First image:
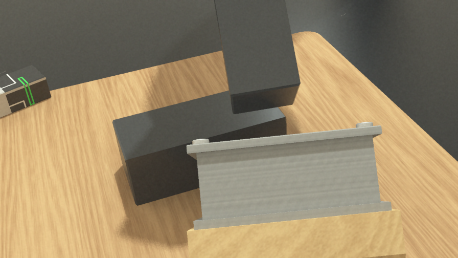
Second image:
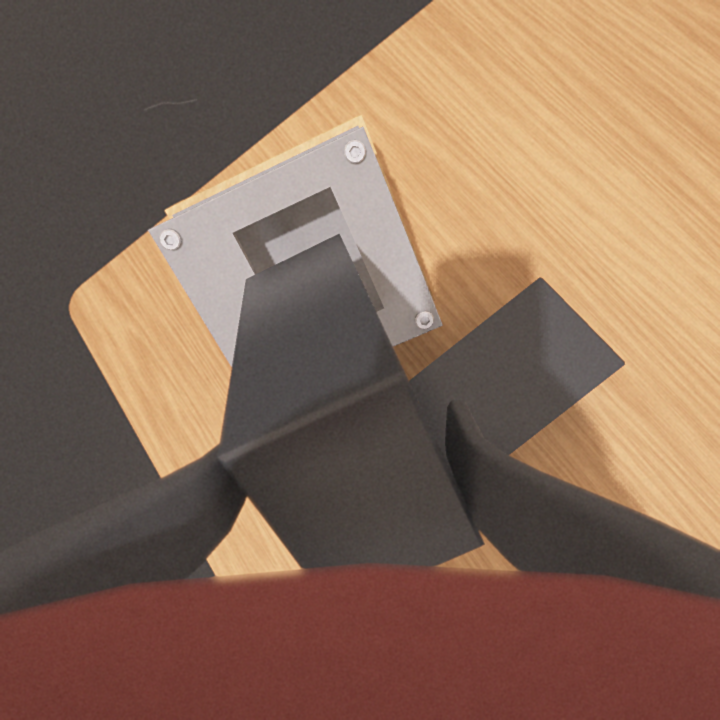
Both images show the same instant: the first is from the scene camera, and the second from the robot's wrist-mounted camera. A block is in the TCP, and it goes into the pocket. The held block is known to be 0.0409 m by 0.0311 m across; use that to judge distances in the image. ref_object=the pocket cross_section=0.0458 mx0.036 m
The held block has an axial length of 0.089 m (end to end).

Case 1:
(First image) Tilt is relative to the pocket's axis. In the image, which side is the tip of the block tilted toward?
Right

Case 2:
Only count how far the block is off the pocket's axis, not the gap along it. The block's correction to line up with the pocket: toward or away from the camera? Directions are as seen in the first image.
Toward

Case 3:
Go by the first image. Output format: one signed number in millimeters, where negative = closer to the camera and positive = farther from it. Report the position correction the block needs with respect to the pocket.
-8.4

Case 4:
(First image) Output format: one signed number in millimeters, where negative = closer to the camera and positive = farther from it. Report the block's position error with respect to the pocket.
8.4

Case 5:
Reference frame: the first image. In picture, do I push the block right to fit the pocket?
Yes

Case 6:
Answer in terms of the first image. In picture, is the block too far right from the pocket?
No

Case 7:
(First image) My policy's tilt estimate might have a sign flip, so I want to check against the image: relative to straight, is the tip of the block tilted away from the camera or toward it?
The tip is tilted toward the camera.

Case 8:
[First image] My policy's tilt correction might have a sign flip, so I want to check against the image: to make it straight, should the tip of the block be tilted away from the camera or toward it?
The tip should be tilted away from the camera.

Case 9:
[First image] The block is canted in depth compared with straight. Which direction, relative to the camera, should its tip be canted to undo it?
Away from the camera
